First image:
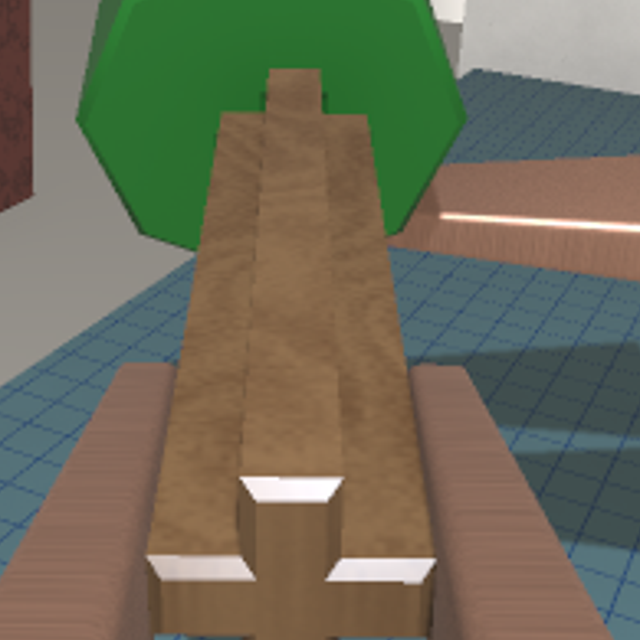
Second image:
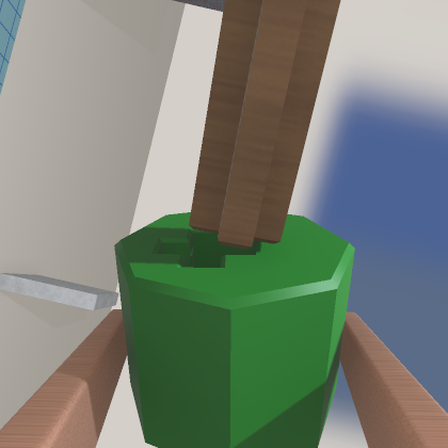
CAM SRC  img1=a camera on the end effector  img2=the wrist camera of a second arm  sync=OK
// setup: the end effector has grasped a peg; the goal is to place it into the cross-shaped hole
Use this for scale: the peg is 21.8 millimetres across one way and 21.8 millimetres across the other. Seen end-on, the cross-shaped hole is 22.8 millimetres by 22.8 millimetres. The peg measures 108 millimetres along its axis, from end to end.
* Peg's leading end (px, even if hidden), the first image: [294, 134]
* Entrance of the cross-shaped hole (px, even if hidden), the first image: [292, 162]
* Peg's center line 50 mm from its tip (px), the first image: [292, 275]
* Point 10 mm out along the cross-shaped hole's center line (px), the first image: [295, 196]
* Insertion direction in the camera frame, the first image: [-0.03, -0.54, 0.84]
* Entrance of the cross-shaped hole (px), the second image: [205, 245]
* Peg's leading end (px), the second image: [233, 233]
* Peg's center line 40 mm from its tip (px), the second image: [270, 53]
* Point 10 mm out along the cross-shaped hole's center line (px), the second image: [204, 206]
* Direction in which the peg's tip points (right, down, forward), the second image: [-0.18, 0.91, 0.37]
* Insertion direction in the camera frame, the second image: [0.00, 0.91, 0.41]
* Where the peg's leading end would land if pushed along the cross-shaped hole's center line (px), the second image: [233, 246]
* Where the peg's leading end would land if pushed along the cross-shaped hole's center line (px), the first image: [293, 123]
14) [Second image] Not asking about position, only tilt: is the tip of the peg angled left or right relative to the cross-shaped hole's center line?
Left
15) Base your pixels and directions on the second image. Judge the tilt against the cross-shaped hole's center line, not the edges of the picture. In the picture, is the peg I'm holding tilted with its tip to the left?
Yes
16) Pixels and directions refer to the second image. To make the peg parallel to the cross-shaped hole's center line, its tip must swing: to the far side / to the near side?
Far side
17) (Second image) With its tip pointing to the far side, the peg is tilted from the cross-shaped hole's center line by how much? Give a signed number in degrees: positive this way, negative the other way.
-2
